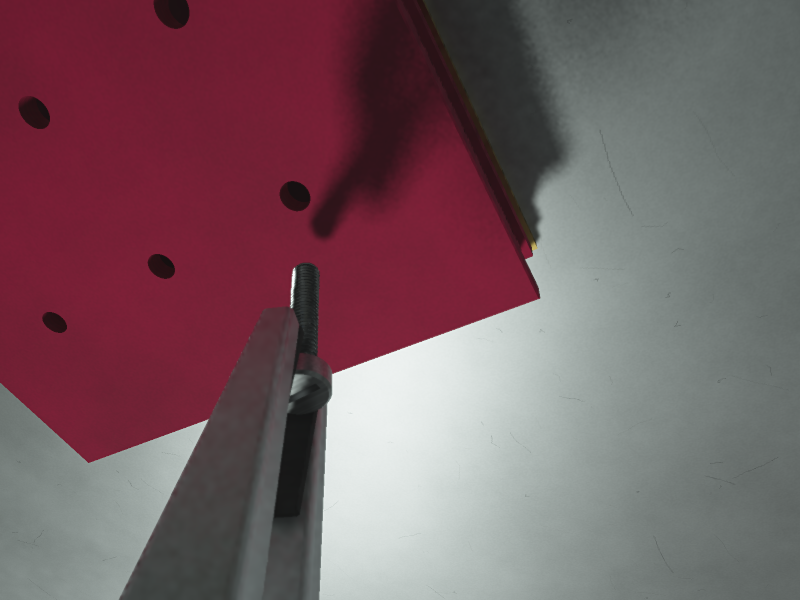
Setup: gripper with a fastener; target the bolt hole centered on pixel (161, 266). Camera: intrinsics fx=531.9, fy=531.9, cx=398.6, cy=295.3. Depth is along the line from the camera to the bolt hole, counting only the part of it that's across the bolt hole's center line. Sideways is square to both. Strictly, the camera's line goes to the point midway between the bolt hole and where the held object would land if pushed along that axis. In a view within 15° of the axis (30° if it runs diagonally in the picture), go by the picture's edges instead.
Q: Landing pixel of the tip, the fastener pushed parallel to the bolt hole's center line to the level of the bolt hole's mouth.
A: (316, 255)

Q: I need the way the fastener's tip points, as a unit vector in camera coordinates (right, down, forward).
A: [-0.10, -0.62, 0.78]

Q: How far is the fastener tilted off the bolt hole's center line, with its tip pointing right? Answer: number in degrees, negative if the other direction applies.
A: -15

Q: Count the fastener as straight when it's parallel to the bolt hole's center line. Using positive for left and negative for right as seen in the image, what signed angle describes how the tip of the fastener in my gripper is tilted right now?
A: 15°

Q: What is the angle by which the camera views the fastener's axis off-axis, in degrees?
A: 36

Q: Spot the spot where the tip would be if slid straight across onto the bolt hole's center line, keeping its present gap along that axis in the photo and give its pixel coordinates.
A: (143, 283)

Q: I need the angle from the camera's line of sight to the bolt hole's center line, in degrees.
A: 42

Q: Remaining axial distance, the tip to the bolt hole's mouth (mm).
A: 8.4 mm

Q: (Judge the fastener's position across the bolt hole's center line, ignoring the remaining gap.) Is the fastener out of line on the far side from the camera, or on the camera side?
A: On the camera side, 31.7 mm.

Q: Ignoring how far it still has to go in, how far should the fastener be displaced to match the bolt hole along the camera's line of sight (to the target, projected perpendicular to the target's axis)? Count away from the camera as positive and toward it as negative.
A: +31.7 mm

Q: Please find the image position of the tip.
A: (306, 272)

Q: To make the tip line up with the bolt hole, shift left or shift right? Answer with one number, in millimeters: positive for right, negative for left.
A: -26.3

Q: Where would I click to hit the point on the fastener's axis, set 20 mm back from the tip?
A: (302, 332)

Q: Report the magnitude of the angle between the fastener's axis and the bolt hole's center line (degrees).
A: 15
